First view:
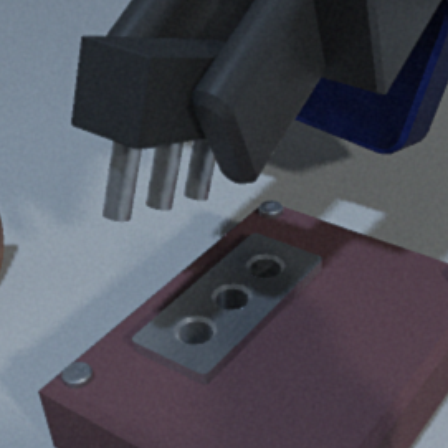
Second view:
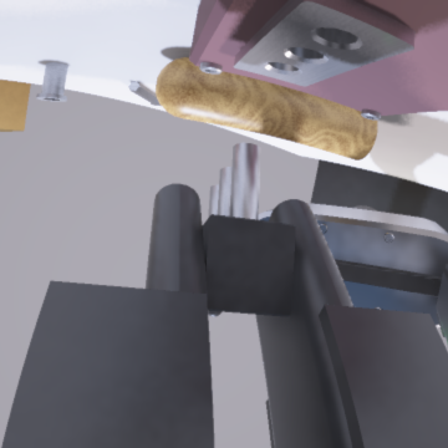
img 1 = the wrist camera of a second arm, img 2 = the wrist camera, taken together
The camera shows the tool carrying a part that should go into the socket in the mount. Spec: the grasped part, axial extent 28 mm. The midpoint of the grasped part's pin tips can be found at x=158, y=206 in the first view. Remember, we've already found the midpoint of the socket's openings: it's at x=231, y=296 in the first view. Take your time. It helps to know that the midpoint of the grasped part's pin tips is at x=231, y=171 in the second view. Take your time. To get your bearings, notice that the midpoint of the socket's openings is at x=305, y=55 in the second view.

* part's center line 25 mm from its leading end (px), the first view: x=183, y=62
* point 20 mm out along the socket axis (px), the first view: x=227, y=212
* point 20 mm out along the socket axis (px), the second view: x=288, y=159
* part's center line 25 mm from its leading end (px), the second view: x=223, y=296
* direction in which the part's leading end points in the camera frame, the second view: [0.08, -1.00, 0.01]
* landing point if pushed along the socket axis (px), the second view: x=251, y=57
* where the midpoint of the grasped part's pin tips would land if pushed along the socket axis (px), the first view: x=171, y=310
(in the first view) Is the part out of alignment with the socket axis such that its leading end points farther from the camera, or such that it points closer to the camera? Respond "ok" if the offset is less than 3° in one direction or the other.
closer
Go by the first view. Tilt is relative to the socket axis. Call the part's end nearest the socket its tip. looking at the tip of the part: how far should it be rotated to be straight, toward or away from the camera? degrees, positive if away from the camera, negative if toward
+15°
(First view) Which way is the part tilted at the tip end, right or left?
Left
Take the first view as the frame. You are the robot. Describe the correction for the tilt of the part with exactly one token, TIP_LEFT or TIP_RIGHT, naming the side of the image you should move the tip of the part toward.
TIP_RIGHT
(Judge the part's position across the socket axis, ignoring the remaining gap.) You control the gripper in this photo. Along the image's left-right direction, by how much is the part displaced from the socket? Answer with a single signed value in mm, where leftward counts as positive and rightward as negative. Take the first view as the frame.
+12 mm
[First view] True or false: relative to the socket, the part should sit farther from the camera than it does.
True
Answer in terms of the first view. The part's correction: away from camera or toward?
Away from the camera.
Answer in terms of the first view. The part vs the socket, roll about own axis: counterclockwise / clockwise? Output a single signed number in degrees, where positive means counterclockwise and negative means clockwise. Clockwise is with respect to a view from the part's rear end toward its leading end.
3
